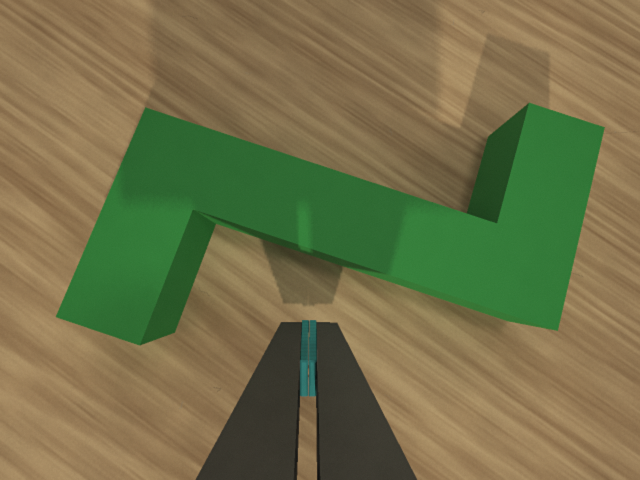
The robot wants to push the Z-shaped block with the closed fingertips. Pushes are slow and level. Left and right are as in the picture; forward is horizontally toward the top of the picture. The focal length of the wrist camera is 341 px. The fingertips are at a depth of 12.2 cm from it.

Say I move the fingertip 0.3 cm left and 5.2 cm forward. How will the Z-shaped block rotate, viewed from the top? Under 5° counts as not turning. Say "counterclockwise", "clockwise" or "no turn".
clockwise
